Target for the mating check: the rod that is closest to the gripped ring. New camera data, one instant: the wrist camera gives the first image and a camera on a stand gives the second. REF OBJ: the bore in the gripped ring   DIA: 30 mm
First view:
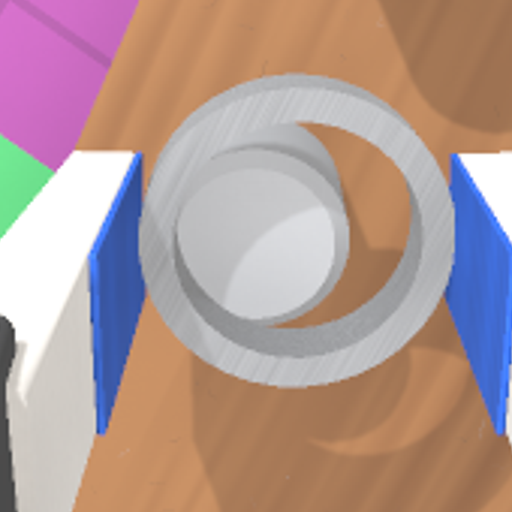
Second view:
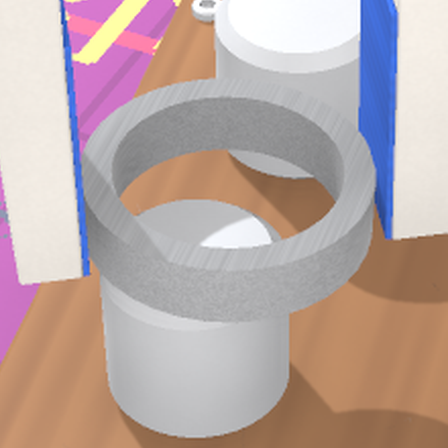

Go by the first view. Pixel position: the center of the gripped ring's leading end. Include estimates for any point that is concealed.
x=294, y=220
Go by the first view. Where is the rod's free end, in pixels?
x=254, y=245
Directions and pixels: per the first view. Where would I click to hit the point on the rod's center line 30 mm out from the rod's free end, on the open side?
x=249, y=343
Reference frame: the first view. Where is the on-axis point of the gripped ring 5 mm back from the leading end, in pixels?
x=296, y=233
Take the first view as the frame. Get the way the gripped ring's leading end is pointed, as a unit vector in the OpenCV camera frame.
[-0.03, -0.12, 0.99]
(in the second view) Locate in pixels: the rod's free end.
x=193, y=252
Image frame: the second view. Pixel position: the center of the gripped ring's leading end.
x=227, y=222
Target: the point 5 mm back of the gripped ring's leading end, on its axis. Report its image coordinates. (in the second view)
x=227, y=194
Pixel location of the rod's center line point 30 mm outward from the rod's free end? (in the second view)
x=185, y=72
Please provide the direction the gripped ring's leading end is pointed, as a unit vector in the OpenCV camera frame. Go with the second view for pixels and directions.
[-0.06, 0.77, 0.64]
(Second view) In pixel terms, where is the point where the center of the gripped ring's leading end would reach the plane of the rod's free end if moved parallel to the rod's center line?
x=227, y=228
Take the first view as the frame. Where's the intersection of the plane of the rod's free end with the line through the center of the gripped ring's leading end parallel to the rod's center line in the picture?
x=294, y=218
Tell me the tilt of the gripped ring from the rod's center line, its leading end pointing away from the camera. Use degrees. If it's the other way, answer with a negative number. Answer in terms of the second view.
-1
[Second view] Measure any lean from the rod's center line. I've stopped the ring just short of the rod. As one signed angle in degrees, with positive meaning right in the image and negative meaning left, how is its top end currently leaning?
2°
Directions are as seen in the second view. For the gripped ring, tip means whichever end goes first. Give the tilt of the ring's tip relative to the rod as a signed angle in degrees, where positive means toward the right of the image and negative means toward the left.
-2°
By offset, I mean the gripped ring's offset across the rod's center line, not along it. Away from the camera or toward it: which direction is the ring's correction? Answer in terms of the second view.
Toward the camera.
